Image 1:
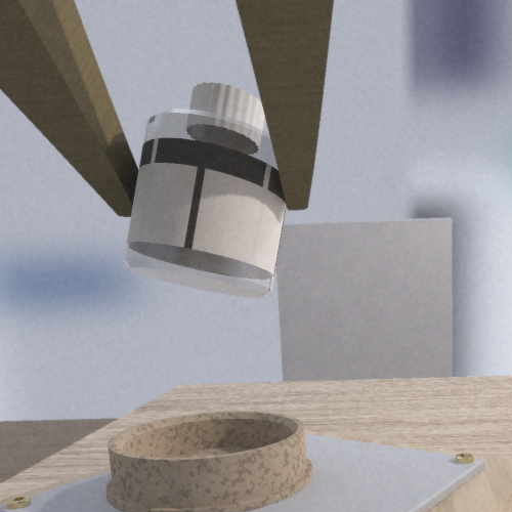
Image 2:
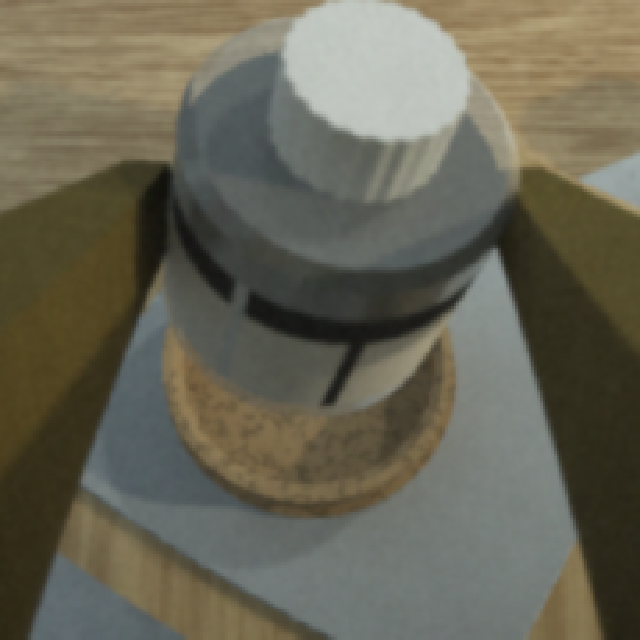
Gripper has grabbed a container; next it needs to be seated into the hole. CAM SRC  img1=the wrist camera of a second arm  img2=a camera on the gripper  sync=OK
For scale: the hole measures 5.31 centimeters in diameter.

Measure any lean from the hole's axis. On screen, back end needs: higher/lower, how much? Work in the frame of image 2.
Lower, 10°
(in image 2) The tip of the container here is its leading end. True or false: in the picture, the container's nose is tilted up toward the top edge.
False
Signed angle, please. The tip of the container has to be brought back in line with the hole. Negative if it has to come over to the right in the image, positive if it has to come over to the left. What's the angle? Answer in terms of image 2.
-11°
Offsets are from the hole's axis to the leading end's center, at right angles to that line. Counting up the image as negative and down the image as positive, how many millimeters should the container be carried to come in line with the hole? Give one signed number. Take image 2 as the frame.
-1 mm
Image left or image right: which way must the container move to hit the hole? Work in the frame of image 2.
Image left
